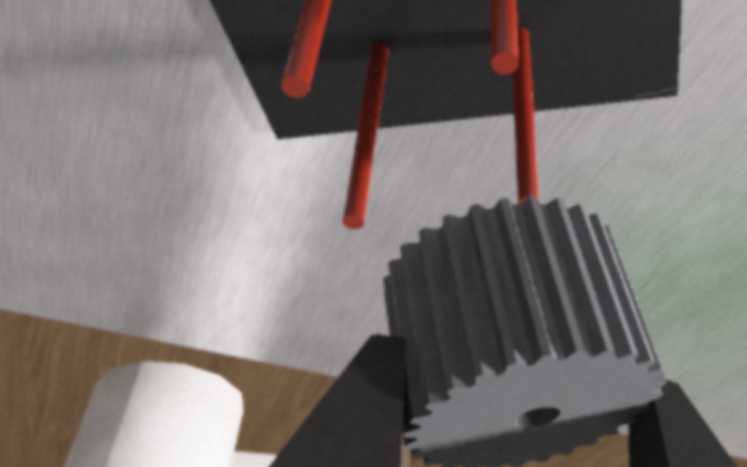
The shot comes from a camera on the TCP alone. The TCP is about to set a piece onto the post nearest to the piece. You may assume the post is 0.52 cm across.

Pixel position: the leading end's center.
(500,270)

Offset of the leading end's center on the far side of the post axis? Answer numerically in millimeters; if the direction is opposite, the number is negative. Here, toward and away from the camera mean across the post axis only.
3

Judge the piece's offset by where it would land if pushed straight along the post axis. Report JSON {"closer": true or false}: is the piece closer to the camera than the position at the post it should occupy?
{"closer": false}

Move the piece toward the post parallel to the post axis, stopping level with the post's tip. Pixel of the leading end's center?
(496,75)

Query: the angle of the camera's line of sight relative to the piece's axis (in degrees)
58°

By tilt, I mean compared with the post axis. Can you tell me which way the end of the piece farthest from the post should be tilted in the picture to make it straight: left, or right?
Left

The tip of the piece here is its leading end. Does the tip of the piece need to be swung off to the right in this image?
Yes.

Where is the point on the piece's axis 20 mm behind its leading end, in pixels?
(531,394)

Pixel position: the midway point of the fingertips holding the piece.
(524,365)

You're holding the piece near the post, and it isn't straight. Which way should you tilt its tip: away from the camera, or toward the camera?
away

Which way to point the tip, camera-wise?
Away from the camera.

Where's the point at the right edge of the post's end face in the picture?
(518,62)

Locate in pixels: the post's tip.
(505,63)

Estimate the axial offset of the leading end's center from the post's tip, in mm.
46 mm
